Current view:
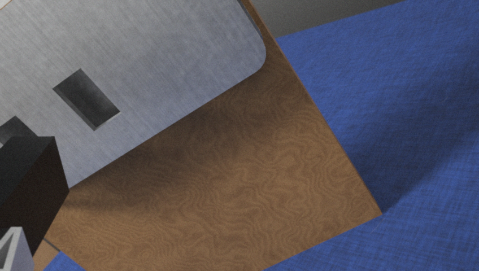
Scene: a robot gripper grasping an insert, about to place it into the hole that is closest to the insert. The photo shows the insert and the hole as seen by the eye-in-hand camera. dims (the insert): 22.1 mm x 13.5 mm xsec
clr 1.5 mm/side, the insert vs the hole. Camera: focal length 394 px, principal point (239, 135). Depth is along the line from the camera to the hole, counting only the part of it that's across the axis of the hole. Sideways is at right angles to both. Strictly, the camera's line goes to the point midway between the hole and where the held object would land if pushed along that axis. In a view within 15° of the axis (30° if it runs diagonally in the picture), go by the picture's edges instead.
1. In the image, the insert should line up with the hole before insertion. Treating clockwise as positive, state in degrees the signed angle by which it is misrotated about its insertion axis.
+33°
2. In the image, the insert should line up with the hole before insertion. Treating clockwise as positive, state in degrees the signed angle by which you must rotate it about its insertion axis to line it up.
-33°
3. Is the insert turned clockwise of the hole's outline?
Yes.
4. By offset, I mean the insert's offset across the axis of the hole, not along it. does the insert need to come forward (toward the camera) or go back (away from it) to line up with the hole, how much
forward, 1 mm
